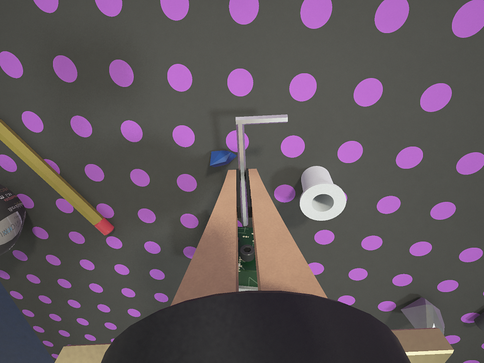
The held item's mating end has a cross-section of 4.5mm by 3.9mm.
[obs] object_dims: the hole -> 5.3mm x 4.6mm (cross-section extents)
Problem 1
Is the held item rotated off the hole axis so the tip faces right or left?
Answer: right

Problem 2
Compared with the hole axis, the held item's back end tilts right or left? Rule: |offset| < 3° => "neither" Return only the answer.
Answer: neither

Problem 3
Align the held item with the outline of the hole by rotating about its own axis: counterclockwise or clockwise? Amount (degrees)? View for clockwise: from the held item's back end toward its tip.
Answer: Can't tell exactly from this view: somewhere between 19° clockwise and 28° counterclockwise. I'd look again from closer, or from another side.

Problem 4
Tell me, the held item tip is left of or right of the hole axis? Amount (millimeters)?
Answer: 2 mm left

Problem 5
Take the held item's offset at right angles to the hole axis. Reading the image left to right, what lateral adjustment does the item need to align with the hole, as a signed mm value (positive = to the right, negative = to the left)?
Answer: +2 mm

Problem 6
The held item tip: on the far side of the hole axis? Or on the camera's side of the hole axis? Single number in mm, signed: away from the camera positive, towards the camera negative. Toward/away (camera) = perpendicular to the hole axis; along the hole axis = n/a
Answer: 14

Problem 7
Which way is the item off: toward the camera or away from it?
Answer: Away from the camera, 14 mm.

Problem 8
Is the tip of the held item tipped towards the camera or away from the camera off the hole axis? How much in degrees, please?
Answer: 1° away

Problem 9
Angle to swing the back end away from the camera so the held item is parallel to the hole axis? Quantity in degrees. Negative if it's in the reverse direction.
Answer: 1
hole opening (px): (247, 249)
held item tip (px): (245, 224)
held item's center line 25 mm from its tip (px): (243, 195)
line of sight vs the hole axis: 45°
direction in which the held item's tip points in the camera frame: [0.05, 0.86, 0.51]
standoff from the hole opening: 10 mm
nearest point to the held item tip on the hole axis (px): (247, 238)
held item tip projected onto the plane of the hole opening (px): (245, 235)
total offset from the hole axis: 14 mm
